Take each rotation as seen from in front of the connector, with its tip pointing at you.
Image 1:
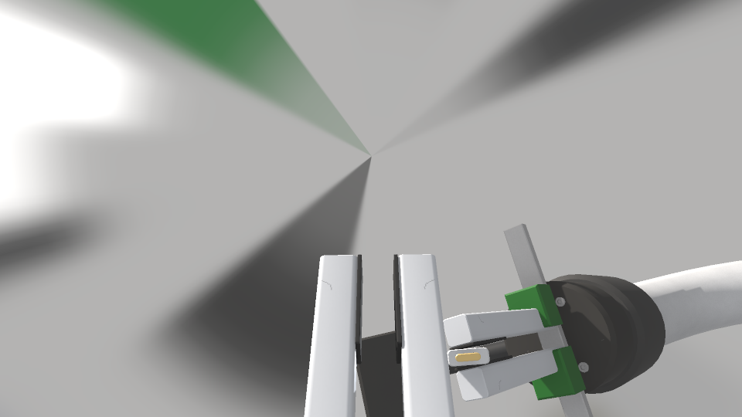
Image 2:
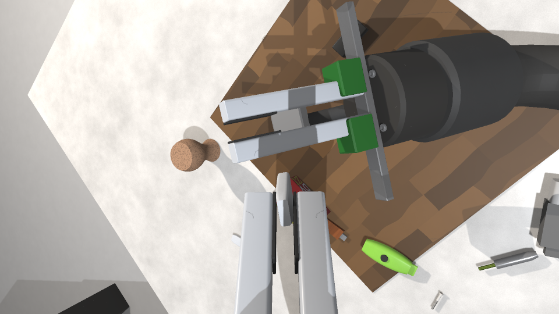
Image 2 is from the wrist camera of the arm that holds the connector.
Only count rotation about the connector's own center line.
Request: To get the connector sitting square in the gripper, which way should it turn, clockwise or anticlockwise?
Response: anticlockwise
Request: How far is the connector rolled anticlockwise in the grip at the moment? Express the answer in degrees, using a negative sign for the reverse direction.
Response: -8
